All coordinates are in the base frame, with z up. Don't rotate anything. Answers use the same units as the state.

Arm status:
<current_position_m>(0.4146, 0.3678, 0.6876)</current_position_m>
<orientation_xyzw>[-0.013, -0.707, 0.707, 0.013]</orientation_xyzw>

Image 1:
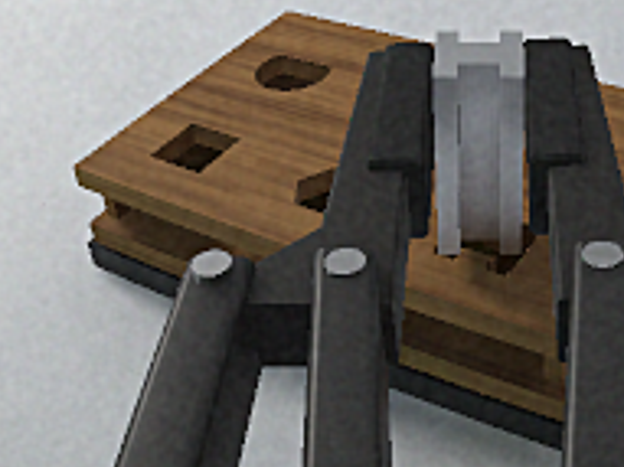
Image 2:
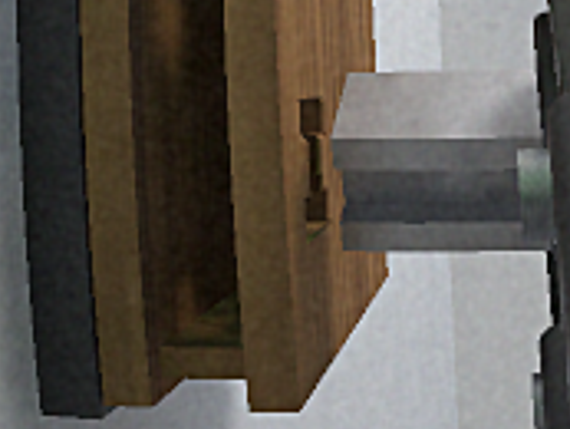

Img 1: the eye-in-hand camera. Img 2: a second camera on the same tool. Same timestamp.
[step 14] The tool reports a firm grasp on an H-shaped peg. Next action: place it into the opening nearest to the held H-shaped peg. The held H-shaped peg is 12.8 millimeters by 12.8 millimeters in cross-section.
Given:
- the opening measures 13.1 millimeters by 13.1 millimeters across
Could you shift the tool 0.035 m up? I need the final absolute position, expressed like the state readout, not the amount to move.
(0.4146, 0.3678, 0.7226)
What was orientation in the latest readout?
[-0.013, -0.707, 0.707, 0.013]
